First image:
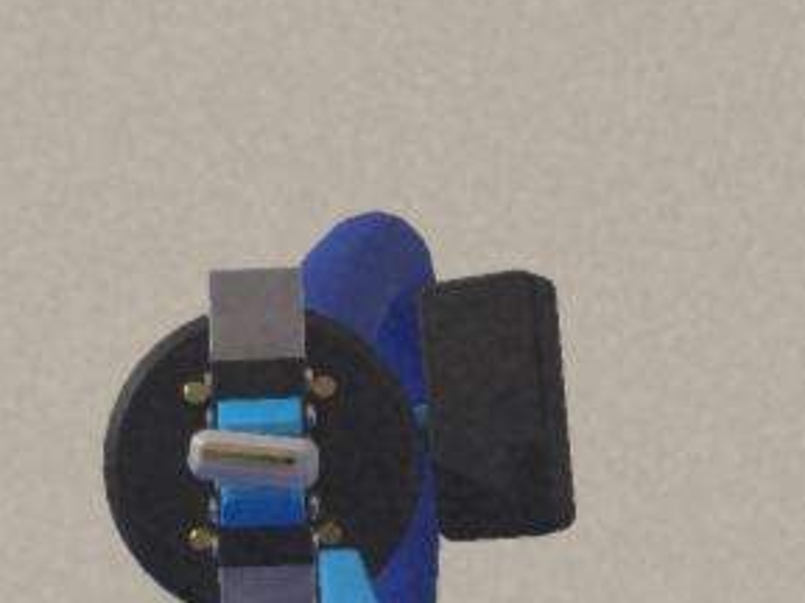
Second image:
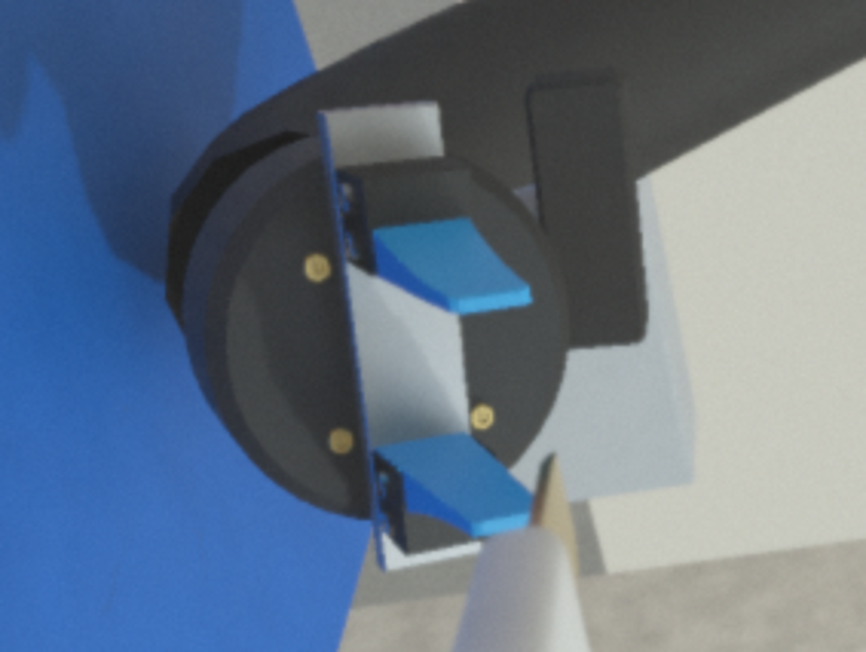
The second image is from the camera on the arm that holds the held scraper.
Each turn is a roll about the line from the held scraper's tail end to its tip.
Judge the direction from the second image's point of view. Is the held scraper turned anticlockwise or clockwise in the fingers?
anticlockwise

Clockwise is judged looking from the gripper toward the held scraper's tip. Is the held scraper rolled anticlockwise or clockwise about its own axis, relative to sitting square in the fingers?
anticlockwise

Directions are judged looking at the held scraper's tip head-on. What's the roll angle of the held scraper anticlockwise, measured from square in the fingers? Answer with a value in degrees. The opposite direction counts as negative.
-8.0

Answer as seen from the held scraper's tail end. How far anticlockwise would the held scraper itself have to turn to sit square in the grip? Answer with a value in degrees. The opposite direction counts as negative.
-8.0
